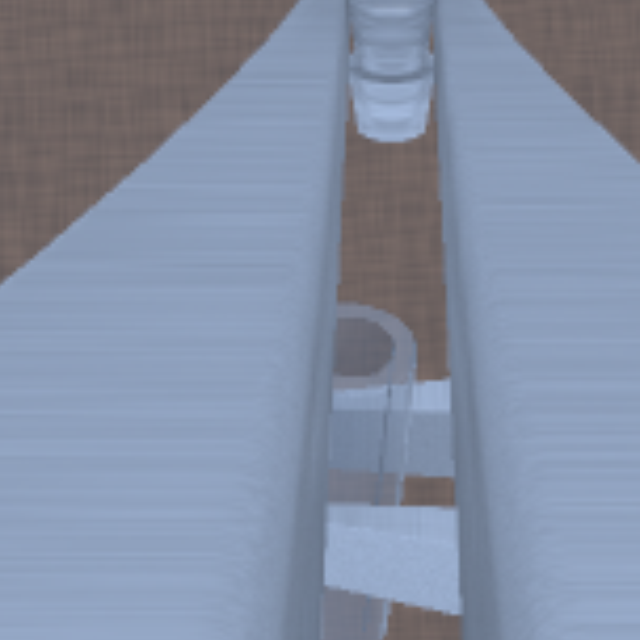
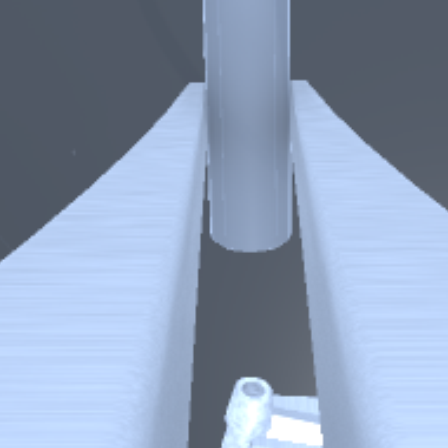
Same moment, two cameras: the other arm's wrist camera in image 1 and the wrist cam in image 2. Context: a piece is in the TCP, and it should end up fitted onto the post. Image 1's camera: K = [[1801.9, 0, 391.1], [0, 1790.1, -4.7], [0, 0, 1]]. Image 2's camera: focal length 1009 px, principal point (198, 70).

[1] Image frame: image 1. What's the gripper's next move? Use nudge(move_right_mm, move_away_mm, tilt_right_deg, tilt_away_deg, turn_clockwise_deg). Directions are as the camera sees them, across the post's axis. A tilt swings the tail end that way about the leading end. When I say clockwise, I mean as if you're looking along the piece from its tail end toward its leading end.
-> nudge(3.7, -3.7, 4, -8, 0)
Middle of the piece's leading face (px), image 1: (352, 346)
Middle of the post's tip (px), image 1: (391, 124)
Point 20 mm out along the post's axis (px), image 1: (391, 310)
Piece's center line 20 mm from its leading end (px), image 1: (341, 486)
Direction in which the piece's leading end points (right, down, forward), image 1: [0.07, -0.83, -0.55]
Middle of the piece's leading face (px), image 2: (250, 233)
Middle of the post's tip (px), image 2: (253, 389)
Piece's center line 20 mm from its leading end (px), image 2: (248, 113)
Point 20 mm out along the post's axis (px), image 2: (269, 286)
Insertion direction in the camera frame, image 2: [-0.10, 0.92, 0.38]
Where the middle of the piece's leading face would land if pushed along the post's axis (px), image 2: (231, 371)
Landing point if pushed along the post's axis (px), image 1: (349, 104)
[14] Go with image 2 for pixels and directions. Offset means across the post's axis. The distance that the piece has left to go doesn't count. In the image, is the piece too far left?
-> Yes
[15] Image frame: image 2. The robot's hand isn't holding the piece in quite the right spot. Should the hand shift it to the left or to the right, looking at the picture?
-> It should shift it to the right.
